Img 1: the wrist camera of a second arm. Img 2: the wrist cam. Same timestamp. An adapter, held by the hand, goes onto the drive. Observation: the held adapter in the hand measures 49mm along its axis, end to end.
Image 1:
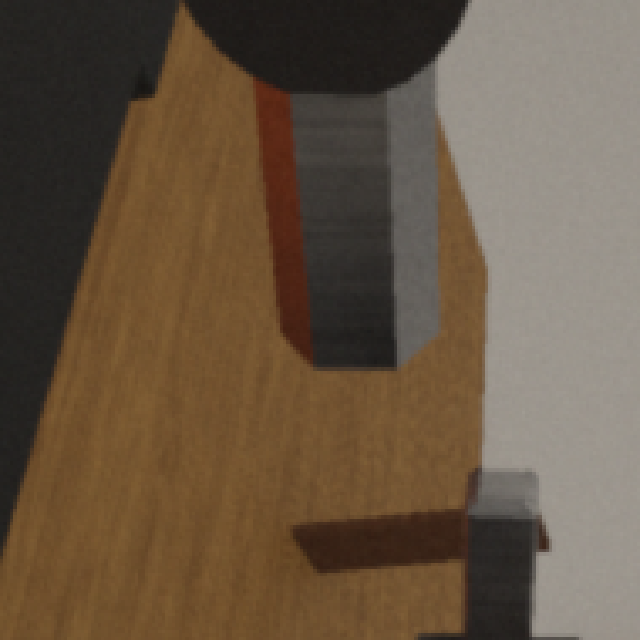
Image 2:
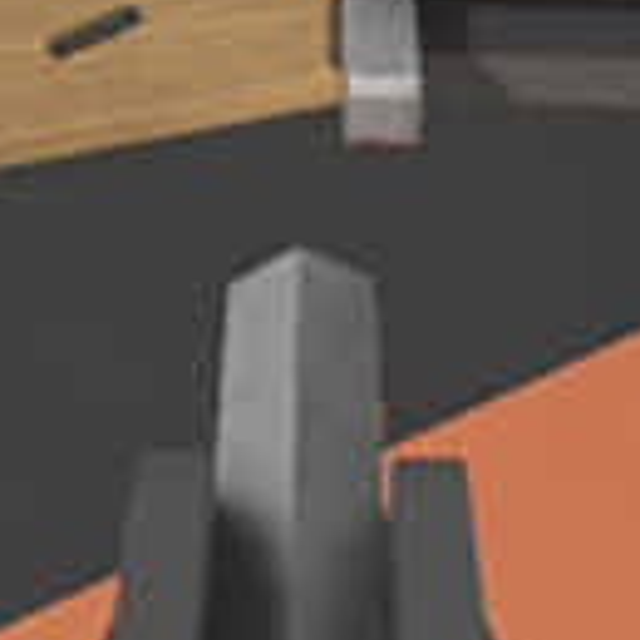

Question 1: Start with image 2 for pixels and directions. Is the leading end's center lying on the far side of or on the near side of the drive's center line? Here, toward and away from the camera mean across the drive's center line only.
Far side
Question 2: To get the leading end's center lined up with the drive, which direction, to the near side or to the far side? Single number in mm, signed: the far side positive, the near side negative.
-12.5
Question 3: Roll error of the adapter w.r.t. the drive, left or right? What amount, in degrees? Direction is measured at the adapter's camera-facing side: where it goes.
Left, 5.0°
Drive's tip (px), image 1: (502, 483)
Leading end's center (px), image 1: (360, 336)
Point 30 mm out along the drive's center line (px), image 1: (511, 147)
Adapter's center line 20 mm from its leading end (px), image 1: (346, 104)
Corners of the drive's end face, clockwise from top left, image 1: (474, 464), (533, 467), (531, 503), (470, 500)
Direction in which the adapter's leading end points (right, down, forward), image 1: [-0.02, 0.79, 0.62]
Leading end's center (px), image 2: (304, 313)
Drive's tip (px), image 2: (383, 116)
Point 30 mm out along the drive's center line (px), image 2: (395, 332)
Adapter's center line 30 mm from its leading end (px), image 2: (301, 572)
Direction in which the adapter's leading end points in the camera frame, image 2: [-0.01, -0.56, 0.83]
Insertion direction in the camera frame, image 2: [-0.01, -0.56, 0.83]
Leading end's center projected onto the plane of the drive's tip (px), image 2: (305, 243)
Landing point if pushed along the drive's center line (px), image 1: (366, 435)
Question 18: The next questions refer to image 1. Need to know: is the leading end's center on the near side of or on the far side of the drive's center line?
Far side
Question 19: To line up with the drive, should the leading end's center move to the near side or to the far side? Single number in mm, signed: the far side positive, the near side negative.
-7.6
